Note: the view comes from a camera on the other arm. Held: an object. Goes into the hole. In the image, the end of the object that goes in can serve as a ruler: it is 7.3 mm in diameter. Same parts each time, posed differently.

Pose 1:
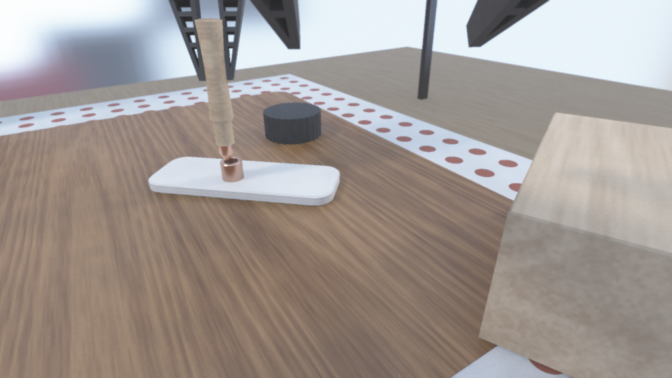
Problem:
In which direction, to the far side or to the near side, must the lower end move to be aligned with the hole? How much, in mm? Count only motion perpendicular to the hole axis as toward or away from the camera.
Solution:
far side, 0.4 mm
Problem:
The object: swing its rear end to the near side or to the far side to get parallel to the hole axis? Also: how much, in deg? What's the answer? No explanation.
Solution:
far side, 2°
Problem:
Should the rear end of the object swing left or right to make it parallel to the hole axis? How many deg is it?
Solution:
left, 1°

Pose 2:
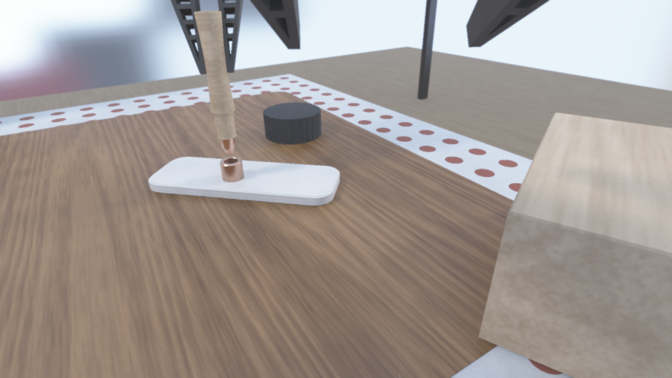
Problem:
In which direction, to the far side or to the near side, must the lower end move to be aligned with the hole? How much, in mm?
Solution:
0.0 mm
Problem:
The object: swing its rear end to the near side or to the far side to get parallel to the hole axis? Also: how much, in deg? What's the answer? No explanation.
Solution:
0°
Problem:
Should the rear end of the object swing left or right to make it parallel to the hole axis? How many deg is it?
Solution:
0°

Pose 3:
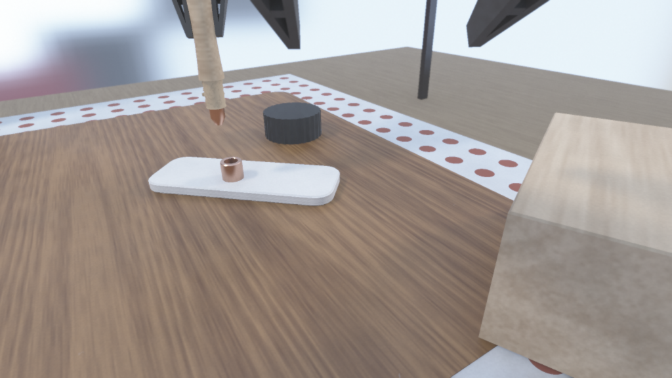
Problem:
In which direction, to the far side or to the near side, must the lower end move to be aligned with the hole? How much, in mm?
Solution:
far side, 2.6 mm
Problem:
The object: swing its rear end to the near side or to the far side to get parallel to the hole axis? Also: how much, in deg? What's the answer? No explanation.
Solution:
0°
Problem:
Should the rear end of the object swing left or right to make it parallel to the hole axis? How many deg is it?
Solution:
0°

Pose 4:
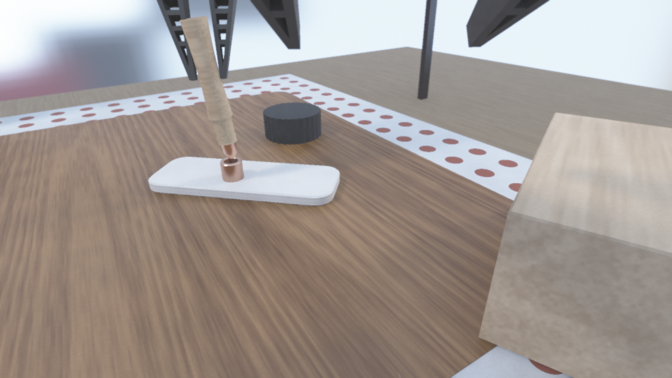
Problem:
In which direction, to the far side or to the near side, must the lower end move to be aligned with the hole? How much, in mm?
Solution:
far side, 2.7 mm
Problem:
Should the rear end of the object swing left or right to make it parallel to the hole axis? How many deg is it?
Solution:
right, 6°

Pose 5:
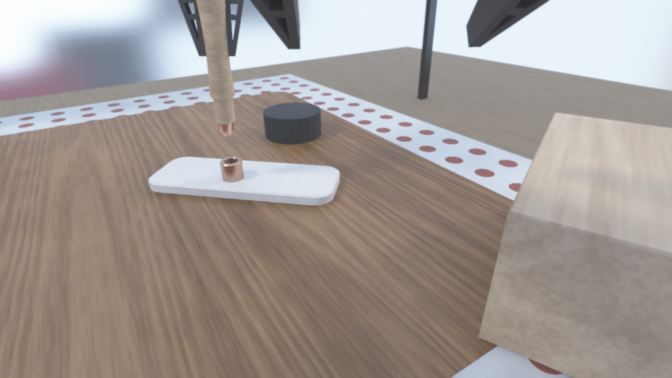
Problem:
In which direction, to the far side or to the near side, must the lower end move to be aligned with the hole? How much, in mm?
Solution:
far side, 1.6 mm
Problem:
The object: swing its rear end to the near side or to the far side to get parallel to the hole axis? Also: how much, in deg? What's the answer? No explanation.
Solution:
far side, 12°
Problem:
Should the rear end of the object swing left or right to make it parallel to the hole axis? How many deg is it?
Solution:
left, 1°
